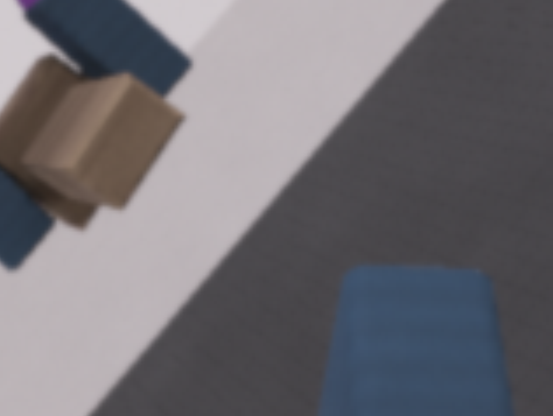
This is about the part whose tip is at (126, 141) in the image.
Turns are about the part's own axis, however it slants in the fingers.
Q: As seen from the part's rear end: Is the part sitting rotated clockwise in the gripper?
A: Yes
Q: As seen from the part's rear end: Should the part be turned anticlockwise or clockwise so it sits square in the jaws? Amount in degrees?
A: 6° anticlockwise
